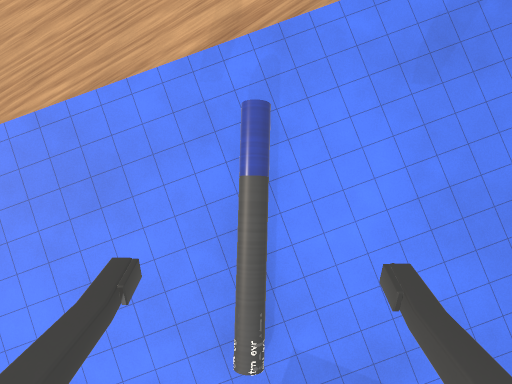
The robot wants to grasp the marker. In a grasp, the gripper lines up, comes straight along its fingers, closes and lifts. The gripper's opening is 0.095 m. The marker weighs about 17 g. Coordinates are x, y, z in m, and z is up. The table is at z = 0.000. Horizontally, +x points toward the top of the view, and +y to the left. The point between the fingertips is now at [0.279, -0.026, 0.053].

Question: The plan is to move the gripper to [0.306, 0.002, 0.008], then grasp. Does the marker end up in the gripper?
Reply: Yes

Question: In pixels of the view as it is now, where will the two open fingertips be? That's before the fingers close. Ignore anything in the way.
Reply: [121, 203] and [297, 207]

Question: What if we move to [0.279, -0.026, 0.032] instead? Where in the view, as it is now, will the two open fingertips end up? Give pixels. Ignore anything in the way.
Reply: [157, 259] and [363, 264]

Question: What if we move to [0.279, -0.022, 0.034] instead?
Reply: [147, 260] and [356, 264]

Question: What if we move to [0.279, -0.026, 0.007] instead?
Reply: [171, 253] and [349, 257]

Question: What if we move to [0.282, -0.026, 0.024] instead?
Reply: [162, 250] and [358, 254]
